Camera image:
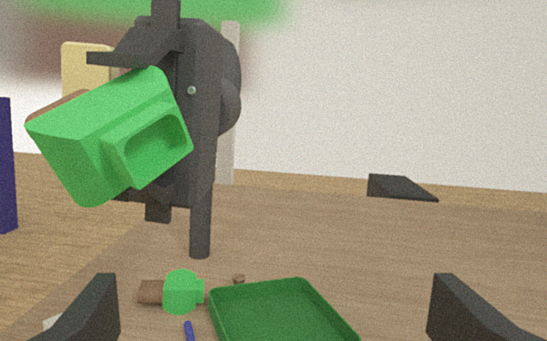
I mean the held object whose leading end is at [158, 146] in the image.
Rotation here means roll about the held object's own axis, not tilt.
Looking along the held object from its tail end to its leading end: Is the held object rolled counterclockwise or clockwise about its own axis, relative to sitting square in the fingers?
clockwise

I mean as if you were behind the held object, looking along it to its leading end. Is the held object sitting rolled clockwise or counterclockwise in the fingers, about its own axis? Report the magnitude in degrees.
clockwise, 28 degrees

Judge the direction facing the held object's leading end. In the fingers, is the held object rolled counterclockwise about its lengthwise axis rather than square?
yes

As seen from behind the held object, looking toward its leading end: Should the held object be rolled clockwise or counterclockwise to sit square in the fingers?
counterclockwise
